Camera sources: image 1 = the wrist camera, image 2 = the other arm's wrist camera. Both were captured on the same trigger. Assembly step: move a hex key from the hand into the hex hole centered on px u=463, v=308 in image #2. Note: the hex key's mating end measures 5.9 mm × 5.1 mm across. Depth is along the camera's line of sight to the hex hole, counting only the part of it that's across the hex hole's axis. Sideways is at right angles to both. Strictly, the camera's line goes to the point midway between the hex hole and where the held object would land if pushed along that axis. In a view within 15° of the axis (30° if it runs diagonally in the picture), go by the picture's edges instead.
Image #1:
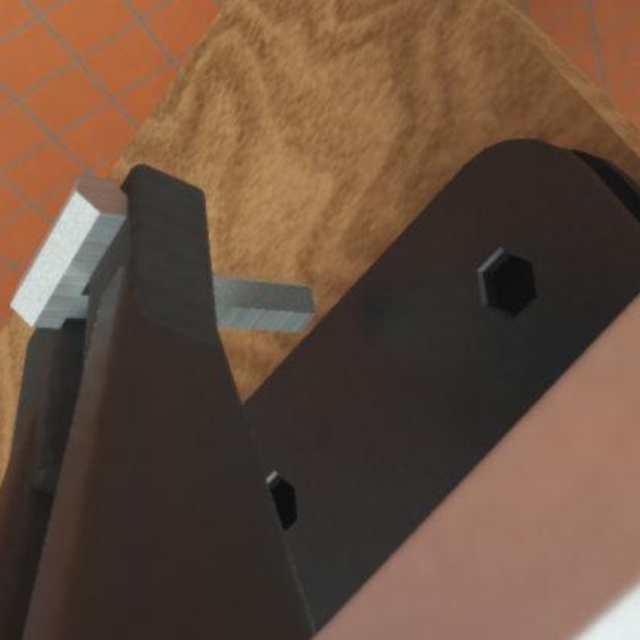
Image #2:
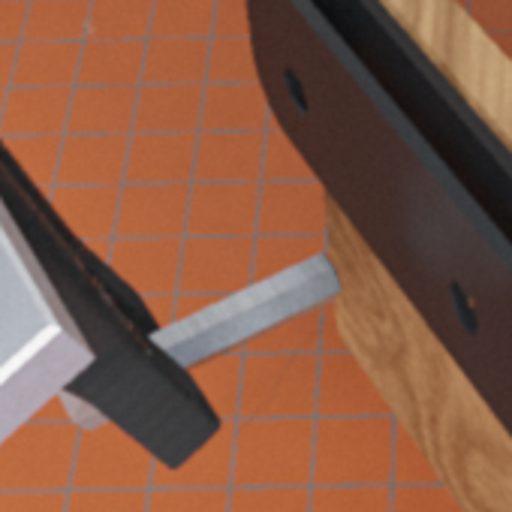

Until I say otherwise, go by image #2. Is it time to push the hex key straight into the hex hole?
Not yet. Turn the hex key 5° clockwise, as seen from its tail end. Move the hex key 10.1 mm toward the bottom of the picture and 22.2 mm toward the viewer. Then guide it straight in.
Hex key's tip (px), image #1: (299, 305)
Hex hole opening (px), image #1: (277, 503)
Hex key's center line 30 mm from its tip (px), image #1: (71, 286)
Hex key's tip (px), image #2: (332, 274)
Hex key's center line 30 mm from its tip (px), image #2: (105, 384)
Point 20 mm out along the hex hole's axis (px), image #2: (305, 388)
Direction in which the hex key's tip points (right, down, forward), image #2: [0.86, -0.33, 0.39]
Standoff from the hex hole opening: 6.1 mm
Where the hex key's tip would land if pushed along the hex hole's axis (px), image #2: (375, 253)
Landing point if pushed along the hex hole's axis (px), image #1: (337, 309)
